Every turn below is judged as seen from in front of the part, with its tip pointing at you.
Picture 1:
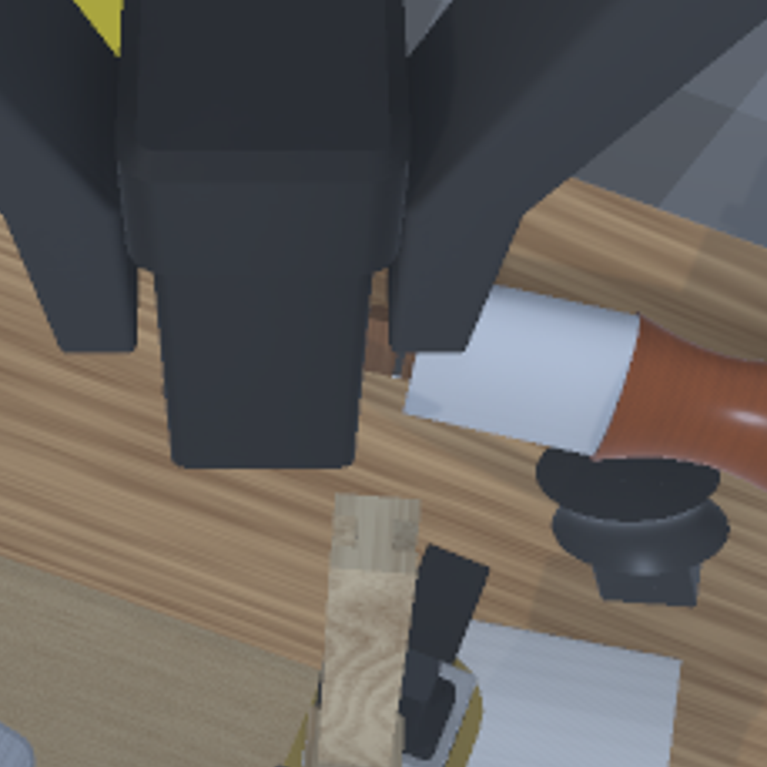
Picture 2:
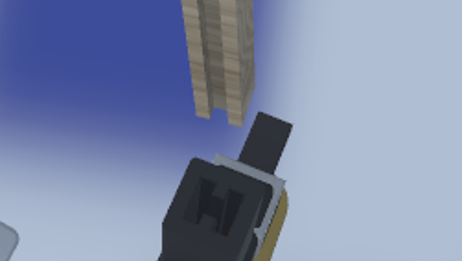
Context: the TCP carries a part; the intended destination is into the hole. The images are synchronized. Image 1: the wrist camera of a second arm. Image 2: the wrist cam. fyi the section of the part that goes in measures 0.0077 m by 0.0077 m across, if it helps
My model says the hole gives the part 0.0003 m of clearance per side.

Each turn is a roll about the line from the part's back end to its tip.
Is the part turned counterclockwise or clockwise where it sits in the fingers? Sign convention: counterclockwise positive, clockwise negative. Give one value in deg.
18
